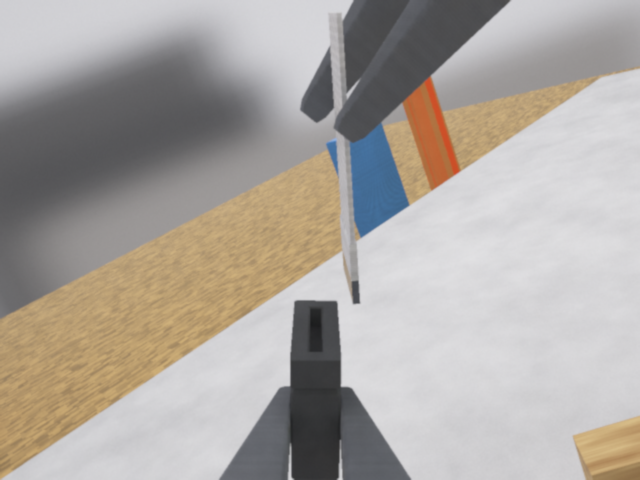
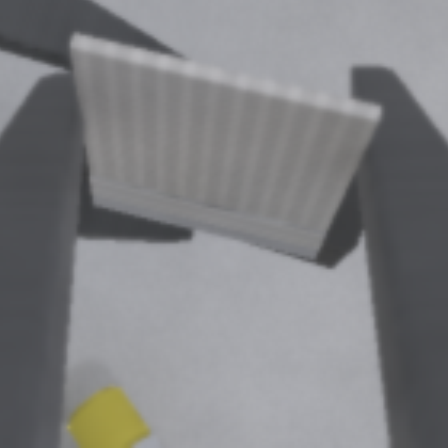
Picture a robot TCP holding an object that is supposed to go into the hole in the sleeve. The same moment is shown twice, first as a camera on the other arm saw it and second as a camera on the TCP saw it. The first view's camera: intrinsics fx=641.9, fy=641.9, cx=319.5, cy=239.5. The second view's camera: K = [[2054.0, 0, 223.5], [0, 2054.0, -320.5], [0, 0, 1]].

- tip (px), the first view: [351, 284]
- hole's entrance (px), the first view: [315, 327]
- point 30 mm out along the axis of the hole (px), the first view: [316, 154]
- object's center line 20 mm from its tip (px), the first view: [344, 168]
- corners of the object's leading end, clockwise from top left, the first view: [343, 267], [350, 267], [360, 303], [352, 304]
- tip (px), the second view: [205, 223]
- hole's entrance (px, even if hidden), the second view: [223, 149]
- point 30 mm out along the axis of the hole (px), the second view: [231, 88]
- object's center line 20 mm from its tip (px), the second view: [213, 167]
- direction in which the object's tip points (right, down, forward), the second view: [-0.03, 0.40, 0.91]
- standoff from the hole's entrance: 7.8 mm
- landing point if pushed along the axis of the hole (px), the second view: [205, 232]
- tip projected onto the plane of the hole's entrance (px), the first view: [350, 326]
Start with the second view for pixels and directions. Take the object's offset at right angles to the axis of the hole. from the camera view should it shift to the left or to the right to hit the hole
to the right
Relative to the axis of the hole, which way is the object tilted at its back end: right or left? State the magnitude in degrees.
1° right
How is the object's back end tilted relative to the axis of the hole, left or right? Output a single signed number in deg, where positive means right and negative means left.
1
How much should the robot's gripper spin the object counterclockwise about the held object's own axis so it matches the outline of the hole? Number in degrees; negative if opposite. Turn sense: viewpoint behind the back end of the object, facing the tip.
-3
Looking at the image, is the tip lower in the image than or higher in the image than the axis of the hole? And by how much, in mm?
5.8 mm lower
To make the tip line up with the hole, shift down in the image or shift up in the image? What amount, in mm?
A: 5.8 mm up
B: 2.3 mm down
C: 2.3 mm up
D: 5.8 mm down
A
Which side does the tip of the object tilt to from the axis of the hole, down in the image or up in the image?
down
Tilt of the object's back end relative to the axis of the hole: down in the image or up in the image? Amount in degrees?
4° up
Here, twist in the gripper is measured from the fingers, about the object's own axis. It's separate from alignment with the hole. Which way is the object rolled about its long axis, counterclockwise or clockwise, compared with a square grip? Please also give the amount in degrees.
14° clockwise
